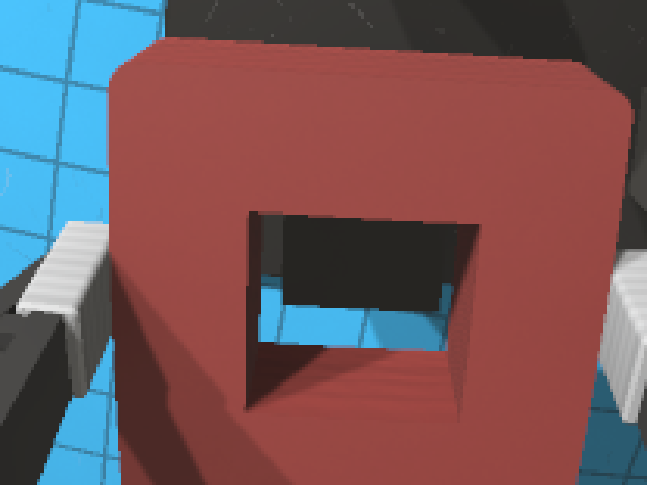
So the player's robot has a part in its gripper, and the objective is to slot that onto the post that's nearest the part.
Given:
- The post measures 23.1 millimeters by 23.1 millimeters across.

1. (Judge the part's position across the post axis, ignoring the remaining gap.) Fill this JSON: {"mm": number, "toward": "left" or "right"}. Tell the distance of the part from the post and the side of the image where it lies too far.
{"mm": 1, "toward": "left"}
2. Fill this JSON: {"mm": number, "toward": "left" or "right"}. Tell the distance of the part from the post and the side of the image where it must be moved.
{"mm": 1, "toward": "right"}
